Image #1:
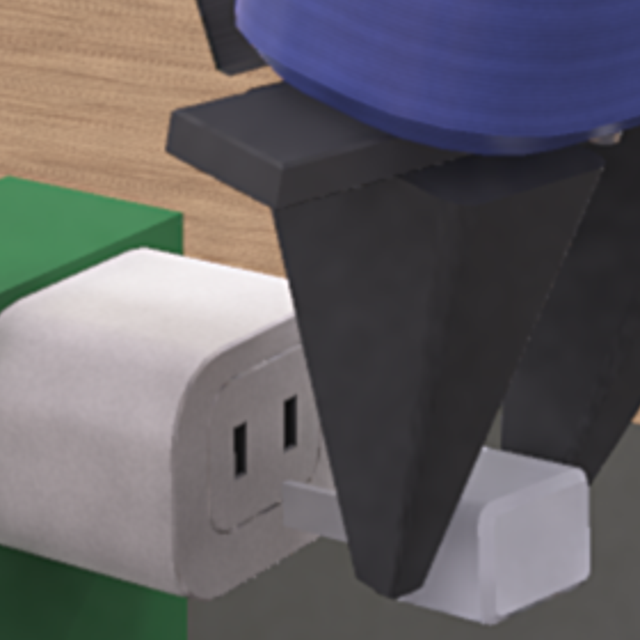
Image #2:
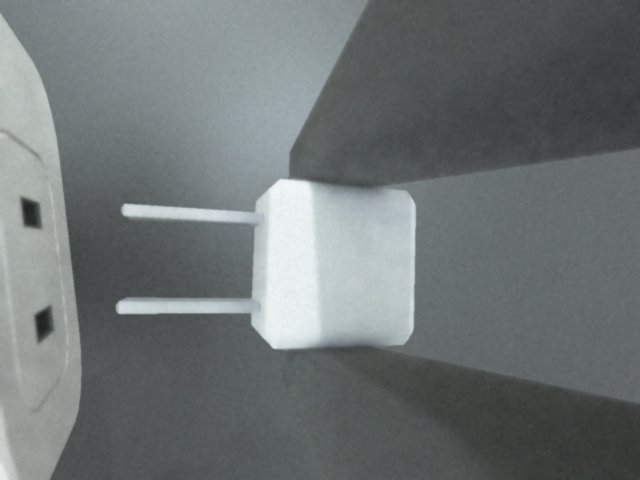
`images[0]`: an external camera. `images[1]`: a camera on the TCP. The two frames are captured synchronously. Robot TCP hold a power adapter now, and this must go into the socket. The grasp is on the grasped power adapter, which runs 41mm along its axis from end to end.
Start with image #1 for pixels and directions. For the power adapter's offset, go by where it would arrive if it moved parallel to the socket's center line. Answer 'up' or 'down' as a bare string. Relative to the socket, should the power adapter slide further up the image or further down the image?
up
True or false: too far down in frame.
True
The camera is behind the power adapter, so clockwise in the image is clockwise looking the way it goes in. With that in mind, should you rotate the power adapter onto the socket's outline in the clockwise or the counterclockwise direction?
Rotate it in the counterclockwise direction.
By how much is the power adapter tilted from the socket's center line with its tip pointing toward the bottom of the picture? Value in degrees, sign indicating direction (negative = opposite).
1
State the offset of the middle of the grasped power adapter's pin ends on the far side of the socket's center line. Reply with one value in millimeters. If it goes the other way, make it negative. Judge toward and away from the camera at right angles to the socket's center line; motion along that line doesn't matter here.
2.8
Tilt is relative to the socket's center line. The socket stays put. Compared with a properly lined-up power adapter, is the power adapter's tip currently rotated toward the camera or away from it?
The tip is rotated 10° away from the camera.
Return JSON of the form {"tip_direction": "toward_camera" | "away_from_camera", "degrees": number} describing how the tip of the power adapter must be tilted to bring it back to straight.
{"tip_direction": "toward_camera", "degrees": 10}
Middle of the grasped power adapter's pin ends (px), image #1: (314, 491)
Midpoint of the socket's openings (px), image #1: (265, 437)
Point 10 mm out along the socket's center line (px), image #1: (324, 452)
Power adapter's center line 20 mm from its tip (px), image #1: (422, 518)
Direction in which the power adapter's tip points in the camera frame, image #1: [-0.71, -0.10, 0.69]
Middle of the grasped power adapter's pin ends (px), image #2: (122, 258)
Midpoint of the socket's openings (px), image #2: (38, 268)
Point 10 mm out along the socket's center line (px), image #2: (132, 258)
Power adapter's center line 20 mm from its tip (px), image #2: (267, 262)
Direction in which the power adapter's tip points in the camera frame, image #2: [-0.96, -0.05, -0.29]
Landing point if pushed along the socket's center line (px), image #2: (51, 265)
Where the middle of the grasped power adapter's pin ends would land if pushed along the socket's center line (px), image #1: (265, 478)
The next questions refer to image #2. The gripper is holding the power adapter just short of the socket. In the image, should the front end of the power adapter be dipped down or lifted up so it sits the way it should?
down
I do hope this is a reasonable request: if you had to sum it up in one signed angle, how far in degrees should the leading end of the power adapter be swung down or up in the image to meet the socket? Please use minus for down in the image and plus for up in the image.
-8°
